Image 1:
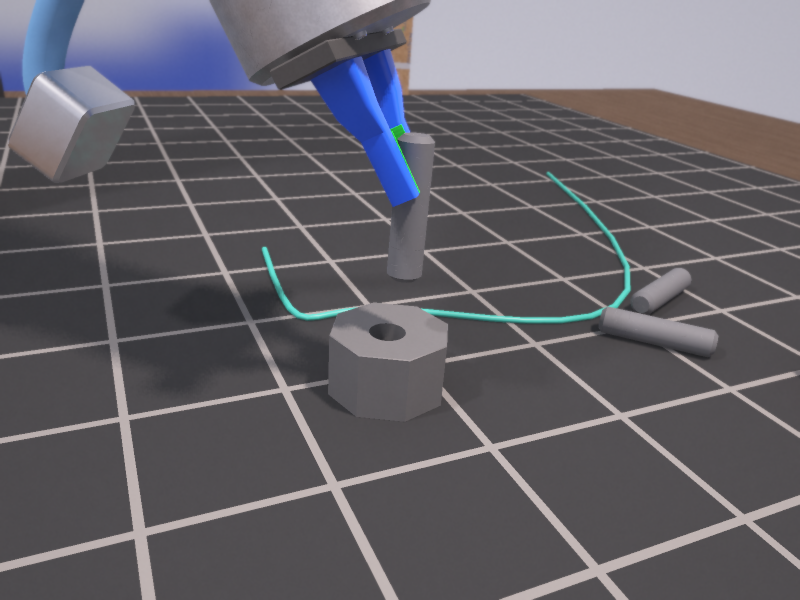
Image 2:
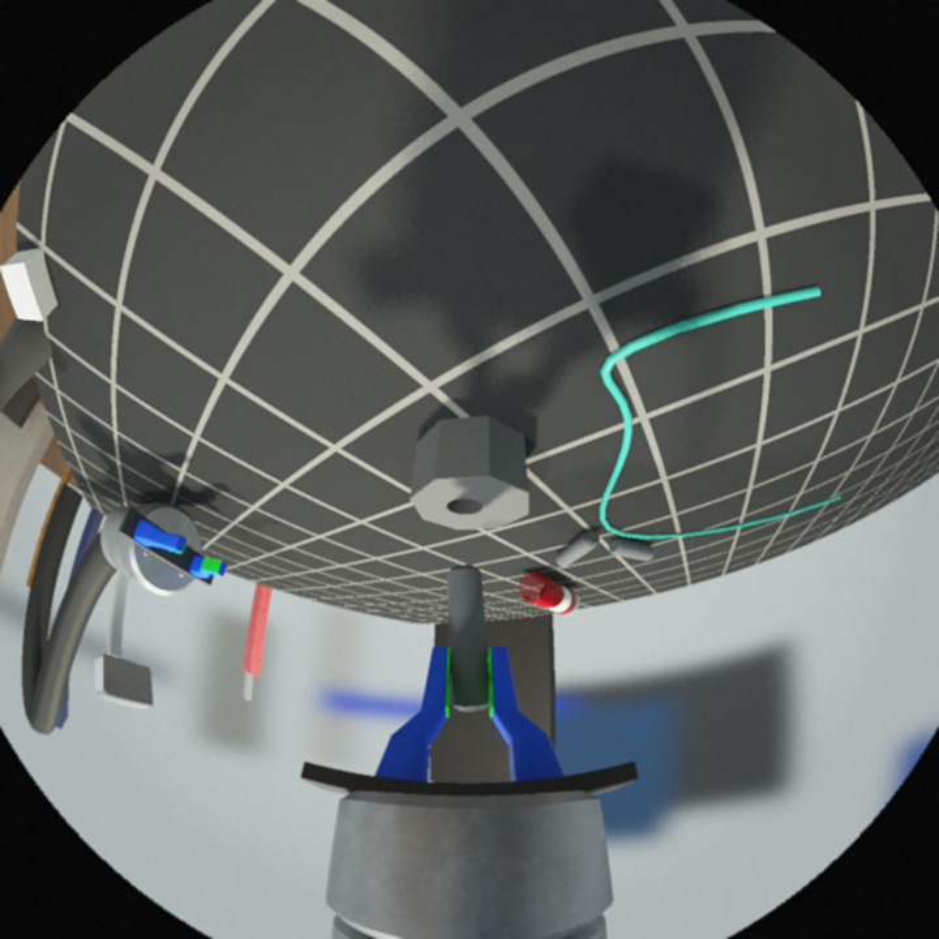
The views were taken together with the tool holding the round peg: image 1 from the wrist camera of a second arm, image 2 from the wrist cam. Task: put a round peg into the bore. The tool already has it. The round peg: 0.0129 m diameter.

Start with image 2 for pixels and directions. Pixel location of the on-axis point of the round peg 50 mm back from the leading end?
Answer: (471, 703)
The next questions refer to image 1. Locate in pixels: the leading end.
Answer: (403, 278)
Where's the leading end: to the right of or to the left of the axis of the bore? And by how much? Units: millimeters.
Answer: Right, 4.8 mm
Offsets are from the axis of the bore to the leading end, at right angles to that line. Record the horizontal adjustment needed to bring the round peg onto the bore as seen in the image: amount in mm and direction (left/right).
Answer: 4.8 mm left
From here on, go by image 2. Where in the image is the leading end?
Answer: (464, 568)
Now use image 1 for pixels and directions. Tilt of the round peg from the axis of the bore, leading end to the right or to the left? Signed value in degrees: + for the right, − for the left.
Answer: -1
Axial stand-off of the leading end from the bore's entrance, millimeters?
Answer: 23.1 mm
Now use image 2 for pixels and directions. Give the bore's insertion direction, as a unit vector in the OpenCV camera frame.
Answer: [0.02, -0.84, 0.54]
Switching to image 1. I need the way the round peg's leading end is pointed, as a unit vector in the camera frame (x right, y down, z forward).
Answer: [-0.08, 0.93, 0.37]
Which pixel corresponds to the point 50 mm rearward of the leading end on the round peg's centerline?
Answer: (416, 140)
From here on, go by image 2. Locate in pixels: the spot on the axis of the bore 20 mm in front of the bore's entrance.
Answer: (463, 556)
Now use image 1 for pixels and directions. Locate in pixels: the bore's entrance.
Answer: (387, 331)
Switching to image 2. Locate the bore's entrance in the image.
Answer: (464, 507)
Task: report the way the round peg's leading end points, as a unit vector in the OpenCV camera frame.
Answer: [-0.05, -0.84, 0.54]
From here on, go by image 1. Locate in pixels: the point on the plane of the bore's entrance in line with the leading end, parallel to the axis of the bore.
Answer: (399, 333)
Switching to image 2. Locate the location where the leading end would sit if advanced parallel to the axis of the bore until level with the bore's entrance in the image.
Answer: (465, 512)
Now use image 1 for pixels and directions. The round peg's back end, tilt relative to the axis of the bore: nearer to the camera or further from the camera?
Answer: Further
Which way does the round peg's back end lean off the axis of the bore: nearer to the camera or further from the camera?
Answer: Further
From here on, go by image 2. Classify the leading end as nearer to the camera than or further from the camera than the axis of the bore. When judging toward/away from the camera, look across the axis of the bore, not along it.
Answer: Further
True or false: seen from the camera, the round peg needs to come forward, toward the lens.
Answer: True
